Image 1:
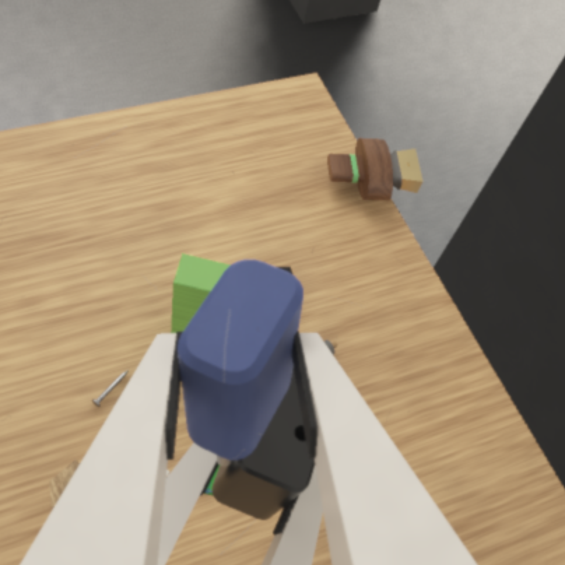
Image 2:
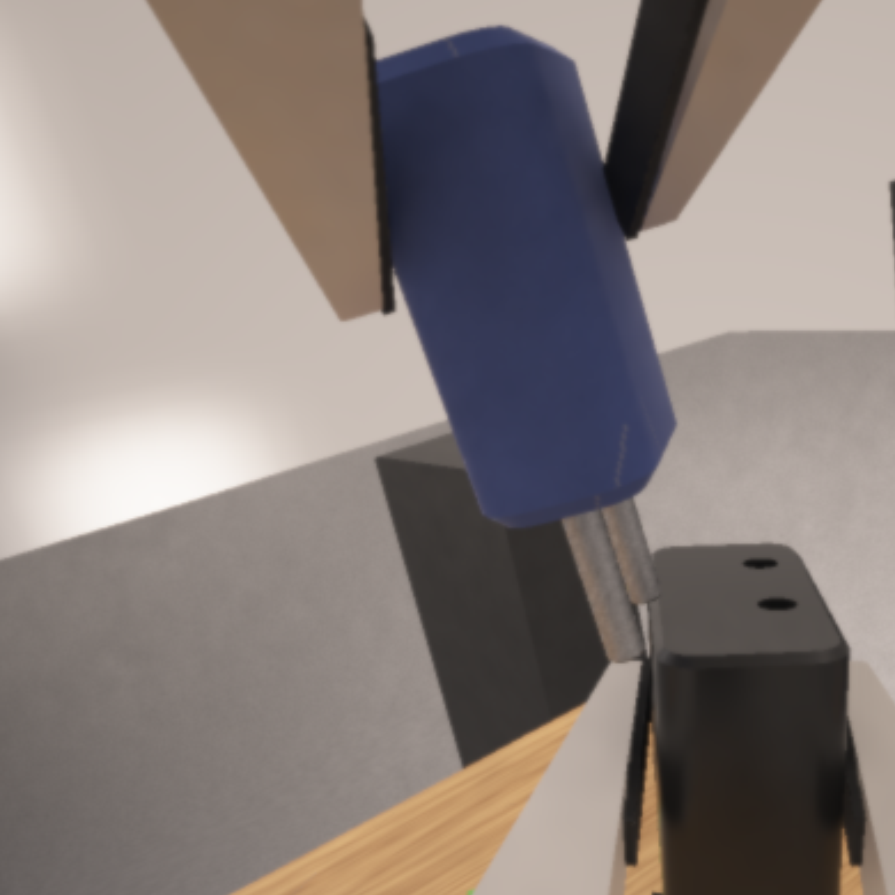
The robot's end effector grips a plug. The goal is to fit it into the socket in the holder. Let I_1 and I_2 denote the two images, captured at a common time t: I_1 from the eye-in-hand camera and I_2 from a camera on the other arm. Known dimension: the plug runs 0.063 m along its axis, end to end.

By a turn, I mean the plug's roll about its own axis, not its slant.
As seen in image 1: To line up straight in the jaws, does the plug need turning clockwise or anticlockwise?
Anticlockwise
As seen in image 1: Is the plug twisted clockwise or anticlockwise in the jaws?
Clockwise
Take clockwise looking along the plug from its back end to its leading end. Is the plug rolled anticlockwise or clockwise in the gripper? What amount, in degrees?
Clockwise, 28 deg
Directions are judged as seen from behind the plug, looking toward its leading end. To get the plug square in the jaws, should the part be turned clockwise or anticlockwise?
Anticlockwise
